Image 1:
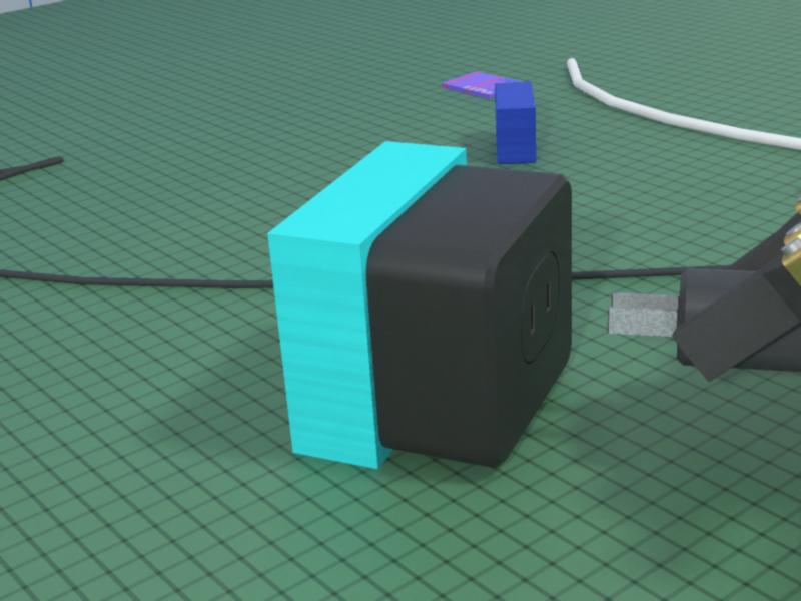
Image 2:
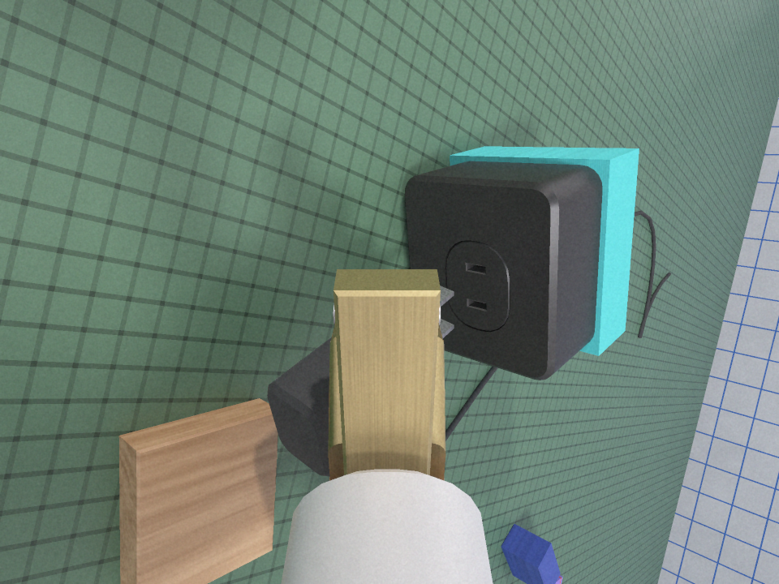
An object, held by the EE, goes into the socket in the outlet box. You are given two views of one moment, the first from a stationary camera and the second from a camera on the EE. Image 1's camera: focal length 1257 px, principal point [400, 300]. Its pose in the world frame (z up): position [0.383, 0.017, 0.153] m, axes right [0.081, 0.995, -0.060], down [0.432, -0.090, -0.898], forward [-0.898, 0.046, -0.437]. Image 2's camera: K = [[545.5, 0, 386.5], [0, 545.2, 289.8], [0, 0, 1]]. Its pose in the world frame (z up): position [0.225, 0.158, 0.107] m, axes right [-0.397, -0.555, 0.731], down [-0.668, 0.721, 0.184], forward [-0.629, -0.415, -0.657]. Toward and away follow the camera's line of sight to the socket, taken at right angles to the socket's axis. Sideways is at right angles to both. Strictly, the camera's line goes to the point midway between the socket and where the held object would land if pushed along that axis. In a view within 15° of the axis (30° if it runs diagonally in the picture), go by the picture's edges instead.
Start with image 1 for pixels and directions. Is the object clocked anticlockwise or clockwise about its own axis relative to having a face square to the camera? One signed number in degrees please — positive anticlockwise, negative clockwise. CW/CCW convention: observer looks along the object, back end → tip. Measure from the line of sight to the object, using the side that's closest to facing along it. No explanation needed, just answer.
+16
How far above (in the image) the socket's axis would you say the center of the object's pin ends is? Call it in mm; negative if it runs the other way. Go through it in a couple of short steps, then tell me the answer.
Tip at [609, 312], socket at [540, 307]
Gap along the axis ≈ 17.7 mm
Pushed straight in, it lands at [540, 303]
Its miss has a component of 3.9 px toward the top of the picture
Scale that way ≈ 3.97 px/mm
Offset = 3.9 / 3.97 = 1.0 mm
Final answer: +1.0
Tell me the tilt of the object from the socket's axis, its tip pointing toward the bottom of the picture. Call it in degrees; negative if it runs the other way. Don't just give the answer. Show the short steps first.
Tip at [609, 312]
10 mm back along its center line: [650, 314]
If it were straight, that would be at [649, 317]
The difference has a component of 3.5 px toward the top of the picture
At about 4.1 px/mm, that's 3.5 / 4.1 = 0.9 mm
Its back end leans asin(0.9 / 10) = 5° that way, so its tip points toward the bottom of the picture
Final answer: +5
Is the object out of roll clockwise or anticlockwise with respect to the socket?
Clockwise
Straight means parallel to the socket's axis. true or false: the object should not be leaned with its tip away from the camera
false
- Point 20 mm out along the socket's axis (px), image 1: [618, 317]
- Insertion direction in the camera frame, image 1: [-0.91, -0.13, 0.38]
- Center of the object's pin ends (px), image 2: [446, 306]
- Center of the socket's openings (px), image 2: [476, 287]
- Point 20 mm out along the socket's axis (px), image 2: [438, 307]
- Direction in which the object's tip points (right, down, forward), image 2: [0.65, -0.49, 0.58]
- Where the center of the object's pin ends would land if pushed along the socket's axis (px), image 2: [478, 287]
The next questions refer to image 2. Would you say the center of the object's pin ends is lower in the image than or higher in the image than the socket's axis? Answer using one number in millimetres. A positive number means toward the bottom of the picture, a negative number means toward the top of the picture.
+0.6
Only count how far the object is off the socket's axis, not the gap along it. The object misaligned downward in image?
Yes
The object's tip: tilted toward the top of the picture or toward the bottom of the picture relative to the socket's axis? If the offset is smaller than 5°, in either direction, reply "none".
Up
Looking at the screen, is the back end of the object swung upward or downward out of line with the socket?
downward
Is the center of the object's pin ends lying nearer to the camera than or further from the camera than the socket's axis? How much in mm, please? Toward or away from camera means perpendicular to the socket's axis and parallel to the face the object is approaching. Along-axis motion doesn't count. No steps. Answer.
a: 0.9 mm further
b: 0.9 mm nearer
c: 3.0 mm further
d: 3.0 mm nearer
b
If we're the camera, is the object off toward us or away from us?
toward us
